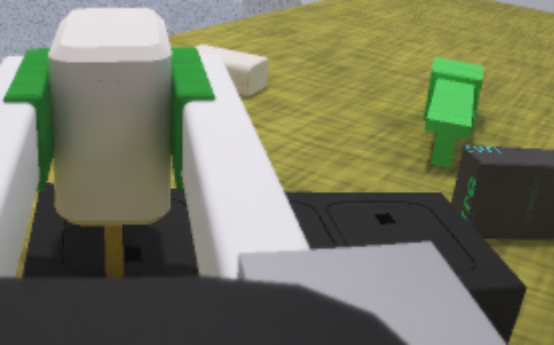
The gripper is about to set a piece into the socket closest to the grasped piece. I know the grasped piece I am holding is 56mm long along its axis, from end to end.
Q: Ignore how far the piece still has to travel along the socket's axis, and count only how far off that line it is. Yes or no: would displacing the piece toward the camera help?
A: No
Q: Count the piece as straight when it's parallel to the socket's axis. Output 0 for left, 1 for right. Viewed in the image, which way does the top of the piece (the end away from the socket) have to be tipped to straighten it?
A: 1
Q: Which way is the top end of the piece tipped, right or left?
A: It's tipped left.
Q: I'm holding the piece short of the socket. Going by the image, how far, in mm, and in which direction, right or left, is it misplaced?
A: 3.5 mm, left
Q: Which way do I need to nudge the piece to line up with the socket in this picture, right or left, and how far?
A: Right, 3.5 mm
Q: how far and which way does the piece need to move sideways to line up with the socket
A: 3.5 mm right
